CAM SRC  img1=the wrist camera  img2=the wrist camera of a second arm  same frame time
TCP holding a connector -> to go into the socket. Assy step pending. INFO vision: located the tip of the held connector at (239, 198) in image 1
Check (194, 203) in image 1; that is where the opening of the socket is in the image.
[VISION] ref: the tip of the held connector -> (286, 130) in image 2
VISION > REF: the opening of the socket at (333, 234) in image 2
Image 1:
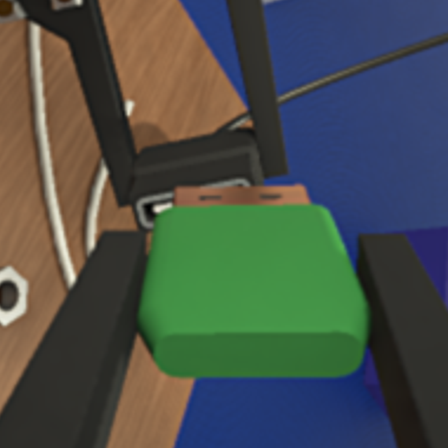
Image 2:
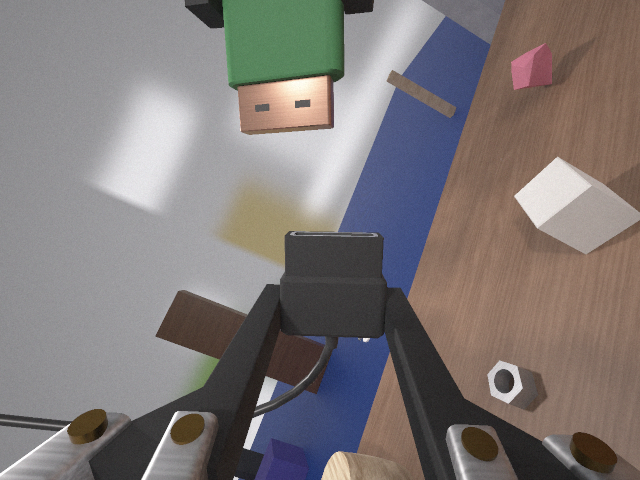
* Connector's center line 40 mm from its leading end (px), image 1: (255, 330)
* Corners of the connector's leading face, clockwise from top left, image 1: (173, 187), (305, 184), (304, 209), (174, 211)
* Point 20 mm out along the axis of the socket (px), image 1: (189, 245)
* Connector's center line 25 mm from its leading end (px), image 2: (281, 14)
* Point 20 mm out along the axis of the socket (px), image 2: (335, 164)
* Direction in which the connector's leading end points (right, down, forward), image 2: [0.02, 0.98, 0.18]
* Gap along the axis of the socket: 27.1 mm
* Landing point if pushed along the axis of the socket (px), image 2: (287, 240)
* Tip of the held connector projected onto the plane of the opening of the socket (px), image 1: (237, 147)

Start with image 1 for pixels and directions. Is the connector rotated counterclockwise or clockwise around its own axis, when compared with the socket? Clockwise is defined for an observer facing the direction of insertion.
Clockwise

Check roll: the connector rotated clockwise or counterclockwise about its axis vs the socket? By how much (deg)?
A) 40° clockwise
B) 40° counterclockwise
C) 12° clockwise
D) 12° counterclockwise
C

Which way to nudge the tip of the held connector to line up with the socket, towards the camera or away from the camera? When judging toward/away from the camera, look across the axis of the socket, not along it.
Away

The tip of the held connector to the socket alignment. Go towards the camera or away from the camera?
Away

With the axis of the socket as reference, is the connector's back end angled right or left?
Right

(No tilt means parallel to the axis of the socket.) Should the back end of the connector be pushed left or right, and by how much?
Left, 2°
